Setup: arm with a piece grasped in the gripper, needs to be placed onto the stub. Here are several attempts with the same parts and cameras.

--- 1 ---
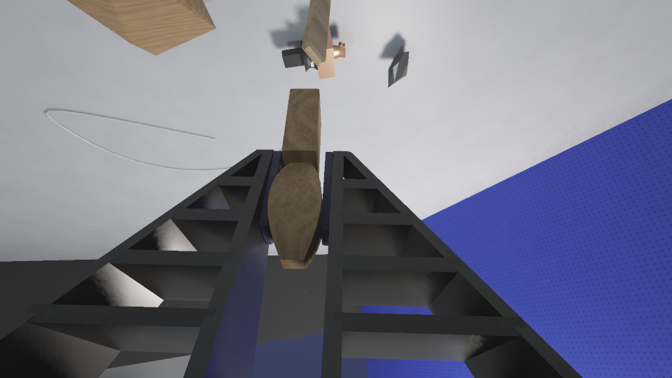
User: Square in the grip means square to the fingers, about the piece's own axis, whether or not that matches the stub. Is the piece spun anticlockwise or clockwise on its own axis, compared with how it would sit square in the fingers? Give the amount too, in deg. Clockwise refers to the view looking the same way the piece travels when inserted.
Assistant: 0°

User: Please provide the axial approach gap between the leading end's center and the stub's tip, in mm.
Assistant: 27.7

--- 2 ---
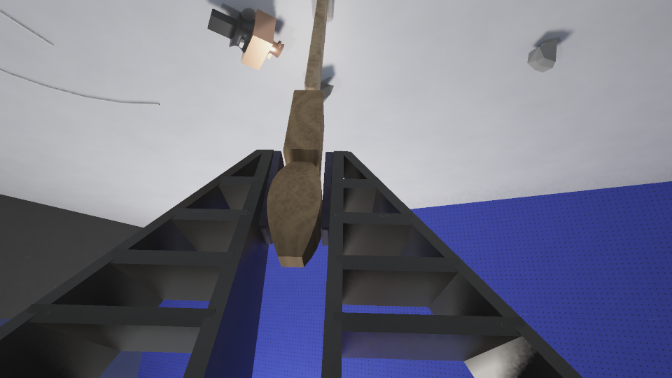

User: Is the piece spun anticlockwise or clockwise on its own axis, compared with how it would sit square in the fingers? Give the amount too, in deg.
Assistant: 0°

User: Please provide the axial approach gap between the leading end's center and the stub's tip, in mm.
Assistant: 5.4

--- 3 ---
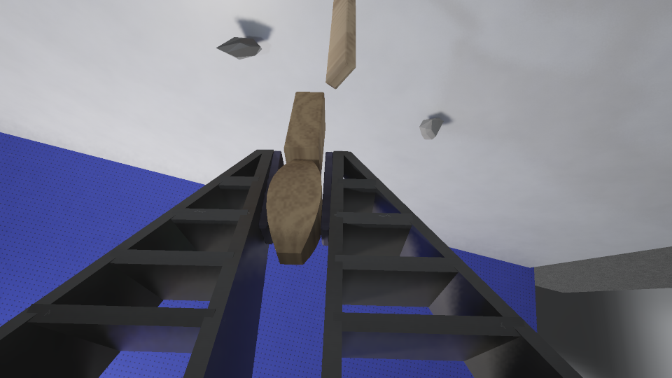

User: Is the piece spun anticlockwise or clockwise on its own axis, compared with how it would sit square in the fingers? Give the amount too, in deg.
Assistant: 0°

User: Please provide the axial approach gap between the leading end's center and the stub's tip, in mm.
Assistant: 1.8

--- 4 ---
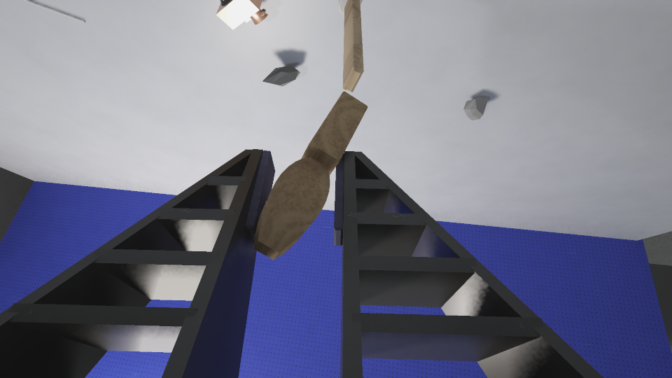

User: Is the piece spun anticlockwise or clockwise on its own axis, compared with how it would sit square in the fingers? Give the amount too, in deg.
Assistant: 24° clockwise

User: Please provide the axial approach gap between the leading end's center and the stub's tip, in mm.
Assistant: 17.1

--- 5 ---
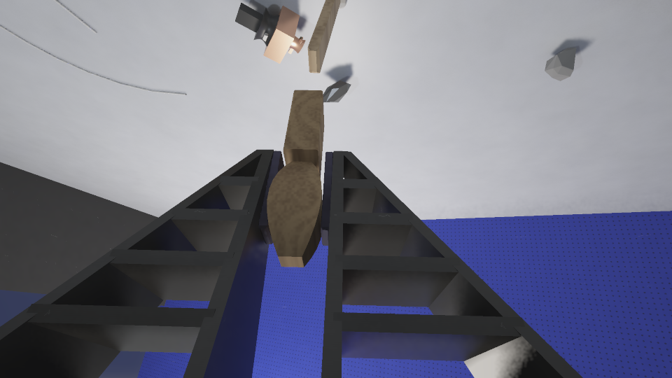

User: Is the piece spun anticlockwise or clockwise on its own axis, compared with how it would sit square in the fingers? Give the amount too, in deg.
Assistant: 0°

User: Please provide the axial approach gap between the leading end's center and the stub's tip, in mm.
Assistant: 20.9

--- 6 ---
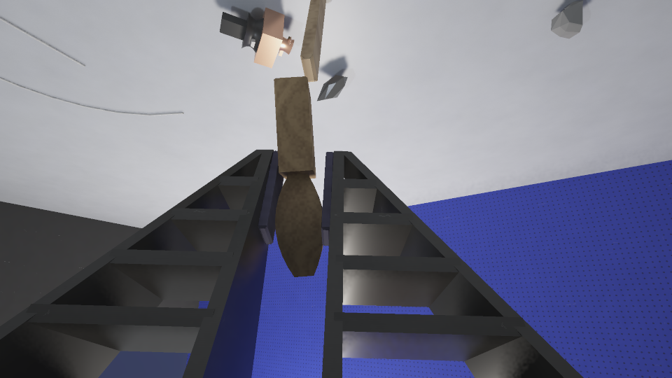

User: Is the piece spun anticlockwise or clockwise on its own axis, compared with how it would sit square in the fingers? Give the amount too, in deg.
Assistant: 2° clockwise

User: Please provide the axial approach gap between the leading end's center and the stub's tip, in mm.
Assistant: 14.7

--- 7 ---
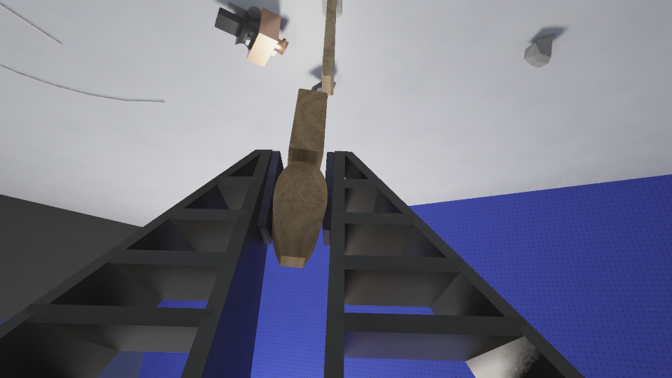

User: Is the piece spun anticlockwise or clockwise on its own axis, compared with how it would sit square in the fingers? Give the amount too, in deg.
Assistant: 10° clockwise

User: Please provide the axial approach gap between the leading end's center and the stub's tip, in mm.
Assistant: 15.0

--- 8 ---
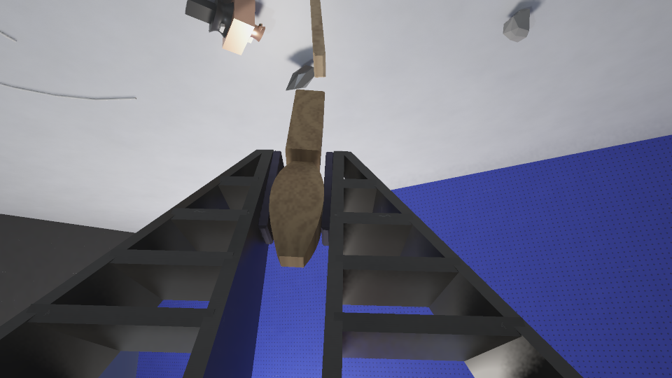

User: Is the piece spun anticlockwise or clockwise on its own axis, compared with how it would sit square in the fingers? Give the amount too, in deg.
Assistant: 4° clockwise

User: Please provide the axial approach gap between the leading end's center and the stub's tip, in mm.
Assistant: 15.4
